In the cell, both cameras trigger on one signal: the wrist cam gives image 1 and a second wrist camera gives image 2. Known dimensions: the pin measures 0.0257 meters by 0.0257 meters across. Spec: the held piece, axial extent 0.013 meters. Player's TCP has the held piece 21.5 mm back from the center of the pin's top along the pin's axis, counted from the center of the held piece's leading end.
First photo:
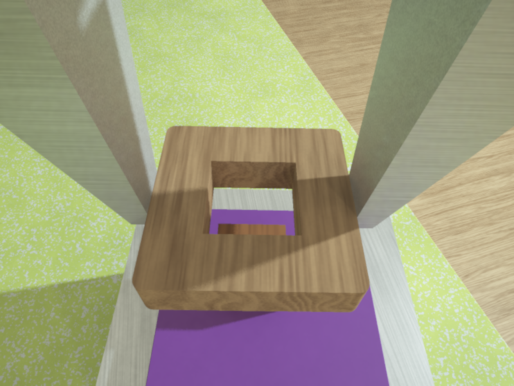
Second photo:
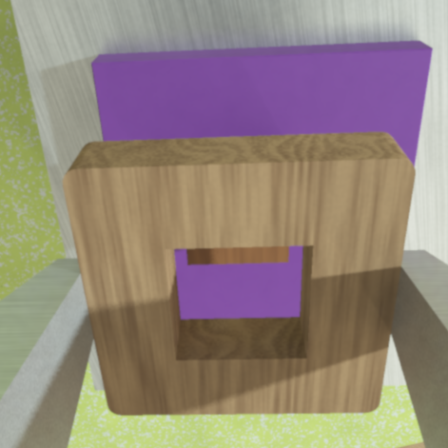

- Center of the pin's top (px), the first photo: (251, 254)
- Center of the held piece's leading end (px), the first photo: (252, 220)
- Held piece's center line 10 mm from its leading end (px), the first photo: (252, 201)
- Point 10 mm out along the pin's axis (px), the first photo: (251, 239)
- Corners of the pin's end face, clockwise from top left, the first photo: (218, 223), (285, 224), (288, 288), (212, 287)
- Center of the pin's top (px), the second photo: (236, 219)
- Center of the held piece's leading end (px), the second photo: (238, 268)
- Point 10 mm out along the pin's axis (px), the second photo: (237, 240)
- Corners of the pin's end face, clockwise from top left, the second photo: (179, 172), (291, 168), (288, 262), (187, 265)
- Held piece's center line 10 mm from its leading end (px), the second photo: (239, 297)
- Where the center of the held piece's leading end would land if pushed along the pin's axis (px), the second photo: (236, 219)
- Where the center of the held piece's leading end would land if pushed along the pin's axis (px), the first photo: (251, 254)
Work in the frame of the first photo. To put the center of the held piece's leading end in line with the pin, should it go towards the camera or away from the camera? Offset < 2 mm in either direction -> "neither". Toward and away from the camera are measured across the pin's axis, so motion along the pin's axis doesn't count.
neither
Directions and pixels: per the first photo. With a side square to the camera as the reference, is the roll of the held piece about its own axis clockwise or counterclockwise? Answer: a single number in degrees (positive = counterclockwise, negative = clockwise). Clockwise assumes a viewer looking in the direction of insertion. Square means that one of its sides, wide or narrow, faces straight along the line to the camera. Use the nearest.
0
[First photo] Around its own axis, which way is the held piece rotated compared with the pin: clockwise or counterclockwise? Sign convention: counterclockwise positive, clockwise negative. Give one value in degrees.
0
